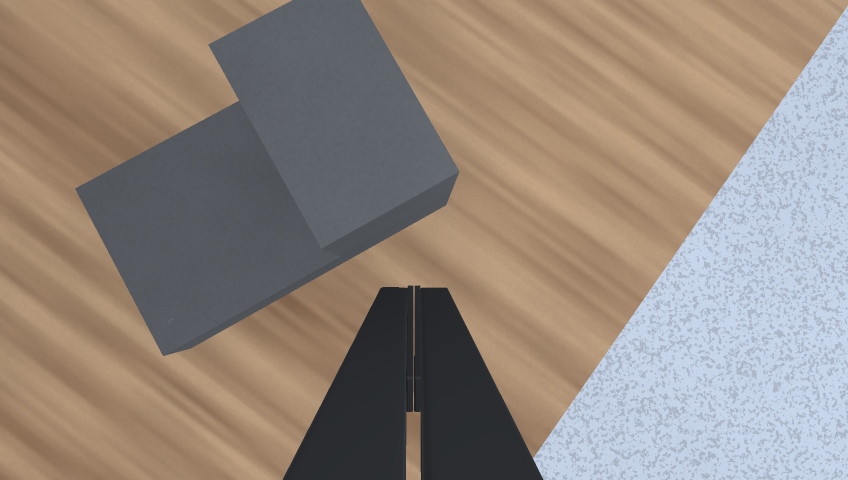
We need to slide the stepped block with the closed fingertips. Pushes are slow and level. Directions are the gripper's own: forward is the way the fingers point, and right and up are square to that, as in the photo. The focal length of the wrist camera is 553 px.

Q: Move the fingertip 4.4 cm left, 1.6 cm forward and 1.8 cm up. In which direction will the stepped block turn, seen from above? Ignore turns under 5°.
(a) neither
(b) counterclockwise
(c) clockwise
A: c
